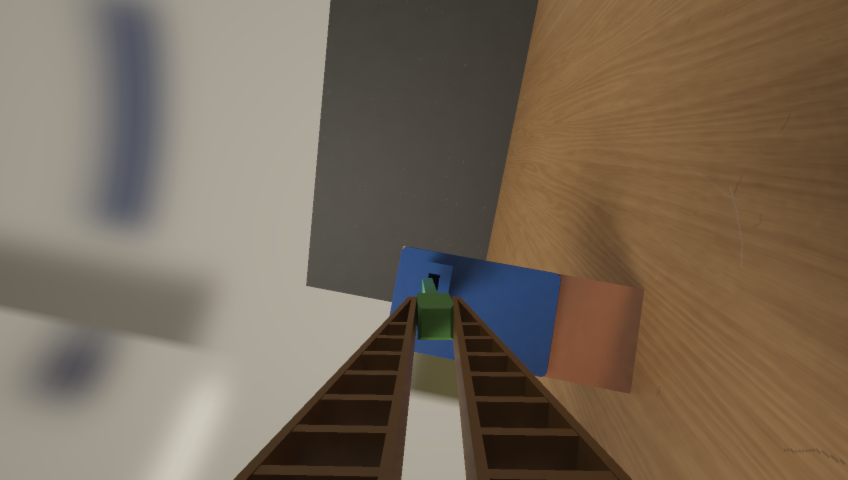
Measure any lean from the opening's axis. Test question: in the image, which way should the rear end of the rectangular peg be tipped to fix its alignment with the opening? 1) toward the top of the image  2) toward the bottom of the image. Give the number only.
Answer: 1
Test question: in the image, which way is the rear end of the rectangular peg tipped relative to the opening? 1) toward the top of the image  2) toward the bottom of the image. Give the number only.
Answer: 2
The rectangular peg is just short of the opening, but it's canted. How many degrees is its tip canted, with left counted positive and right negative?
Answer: +5°
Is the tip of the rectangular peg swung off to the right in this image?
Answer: No.
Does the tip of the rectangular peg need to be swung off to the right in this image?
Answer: Yes.
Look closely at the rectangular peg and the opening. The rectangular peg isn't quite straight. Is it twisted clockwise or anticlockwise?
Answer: anticlockwise
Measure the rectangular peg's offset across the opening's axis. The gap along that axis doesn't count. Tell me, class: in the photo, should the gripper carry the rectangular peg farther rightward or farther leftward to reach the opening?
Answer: It should carry it farther rightward.
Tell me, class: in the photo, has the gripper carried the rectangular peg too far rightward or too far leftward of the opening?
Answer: It has carried it too far leftward.
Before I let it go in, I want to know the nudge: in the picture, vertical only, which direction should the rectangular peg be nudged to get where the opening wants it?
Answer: Up
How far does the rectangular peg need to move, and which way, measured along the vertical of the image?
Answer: 1.5 mm toward the top
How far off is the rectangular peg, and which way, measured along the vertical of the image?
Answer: 1.5 mm toward the bottom
